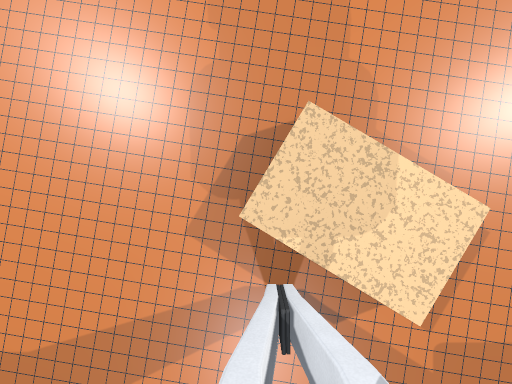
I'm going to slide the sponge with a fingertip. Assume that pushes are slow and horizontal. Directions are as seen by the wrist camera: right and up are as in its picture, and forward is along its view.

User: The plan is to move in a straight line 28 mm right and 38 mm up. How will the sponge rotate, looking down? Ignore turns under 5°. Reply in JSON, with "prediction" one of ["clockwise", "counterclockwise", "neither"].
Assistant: {"prediction": "neither"}
